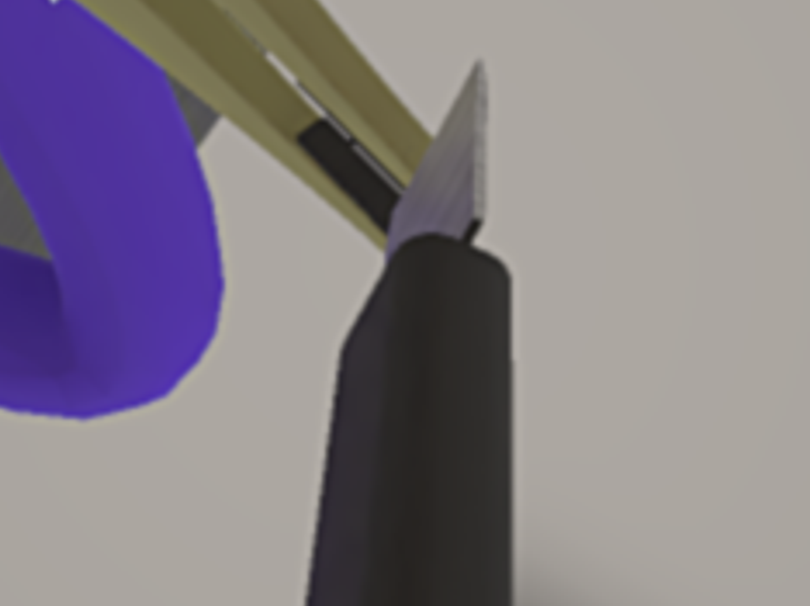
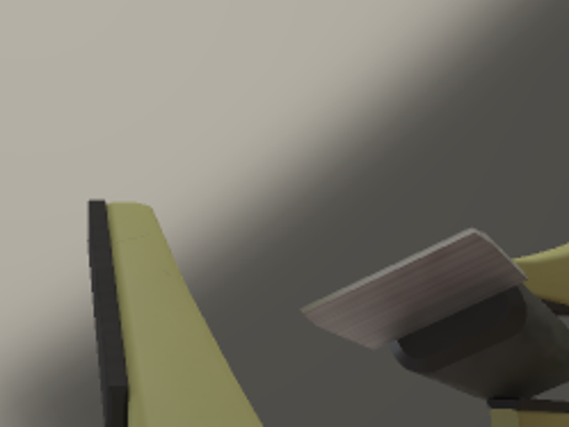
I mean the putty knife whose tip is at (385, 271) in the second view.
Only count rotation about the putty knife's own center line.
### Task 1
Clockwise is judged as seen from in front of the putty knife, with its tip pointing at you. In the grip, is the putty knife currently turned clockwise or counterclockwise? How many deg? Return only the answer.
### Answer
25 degrees counterclockwise

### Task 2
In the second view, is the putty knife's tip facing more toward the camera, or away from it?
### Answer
Toward

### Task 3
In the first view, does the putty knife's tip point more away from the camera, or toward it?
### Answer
Away
